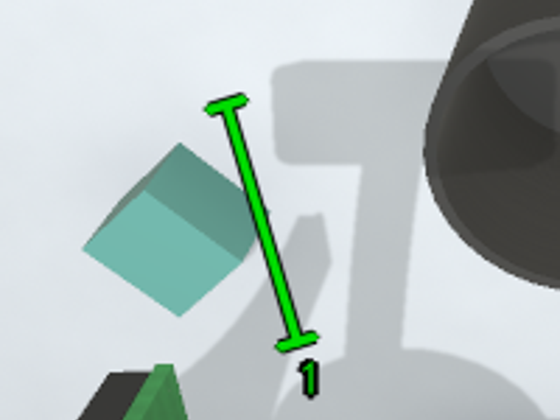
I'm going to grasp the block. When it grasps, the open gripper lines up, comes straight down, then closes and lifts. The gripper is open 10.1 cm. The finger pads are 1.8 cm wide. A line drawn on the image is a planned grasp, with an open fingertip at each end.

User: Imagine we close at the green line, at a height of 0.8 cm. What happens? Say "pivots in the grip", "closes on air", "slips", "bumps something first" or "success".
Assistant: slips
